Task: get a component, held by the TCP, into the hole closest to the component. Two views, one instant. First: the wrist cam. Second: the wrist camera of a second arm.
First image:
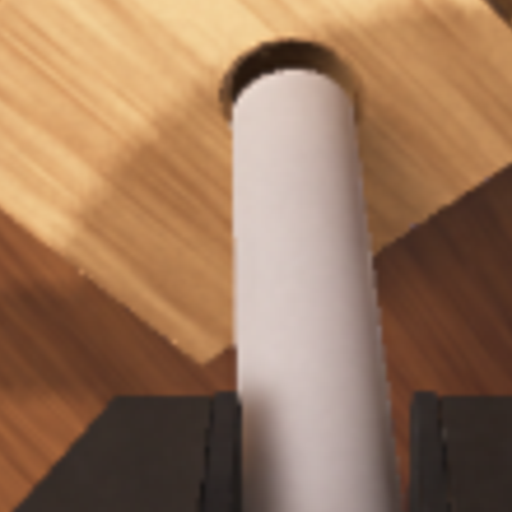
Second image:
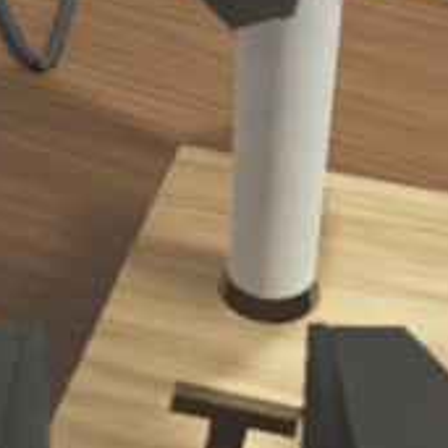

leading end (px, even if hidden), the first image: [292, 114]
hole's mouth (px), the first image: [292, 99]
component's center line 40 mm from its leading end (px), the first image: [319, 481]
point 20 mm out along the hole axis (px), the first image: [288, 254]
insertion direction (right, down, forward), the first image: [0.00, -0.62, 0.79]
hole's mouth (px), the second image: [268, 290]
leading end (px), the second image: [270, 275]
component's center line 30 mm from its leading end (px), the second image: [286, 54]
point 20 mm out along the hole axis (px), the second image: [286, 148]
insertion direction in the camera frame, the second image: [-0.06, 0.83, 0.55]
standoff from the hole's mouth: 2.2 mm
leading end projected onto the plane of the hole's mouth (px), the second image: [268, 290]
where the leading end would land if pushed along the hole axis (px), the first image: [292, 99]

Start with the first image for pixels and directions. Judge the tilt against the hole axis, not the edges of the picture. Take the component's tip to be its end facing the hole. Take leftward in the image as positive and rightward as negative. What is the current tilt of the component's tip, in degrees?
3°

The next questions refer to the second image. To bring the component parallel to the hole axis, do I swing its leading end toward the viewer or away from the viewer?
toward

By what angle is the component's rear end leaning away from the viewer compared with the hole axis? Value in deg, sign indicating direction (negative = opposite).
-3
